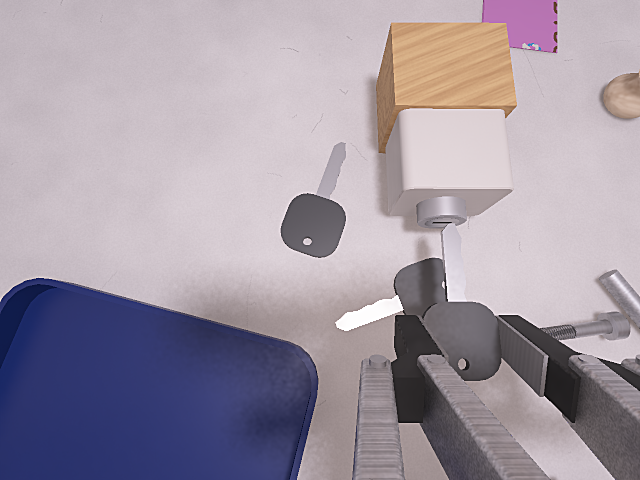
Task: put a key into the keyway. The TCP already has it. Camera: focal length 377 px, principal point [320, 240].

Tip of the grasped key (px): [450, 224]
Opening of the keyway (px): [441, 222]
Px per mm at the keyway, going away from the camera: 0.6
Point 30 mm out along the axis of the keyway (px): [447, 297]
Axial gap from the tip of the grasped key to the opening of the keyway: 3 mm
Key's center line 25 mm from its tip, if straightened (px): [456, 290]
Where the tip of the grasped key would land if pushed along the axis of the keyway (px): [449, 216]
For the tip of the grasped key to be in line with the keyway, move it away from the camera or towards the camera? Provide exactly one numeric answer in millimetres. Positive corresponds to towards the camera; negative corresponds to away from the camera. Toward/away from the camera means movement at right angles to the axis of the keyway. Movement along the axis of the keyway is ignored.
-8
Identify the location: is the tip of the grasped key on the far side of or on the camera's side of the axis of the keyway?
Camera's side
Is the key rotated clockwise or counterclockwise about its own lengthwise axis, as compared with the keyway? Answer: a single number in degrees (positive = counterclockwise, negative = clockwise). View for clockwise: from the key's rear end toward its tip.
0.4
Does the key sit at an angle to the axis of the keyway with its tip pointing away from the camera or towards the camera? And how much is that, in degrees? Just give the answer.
0.0 degrees
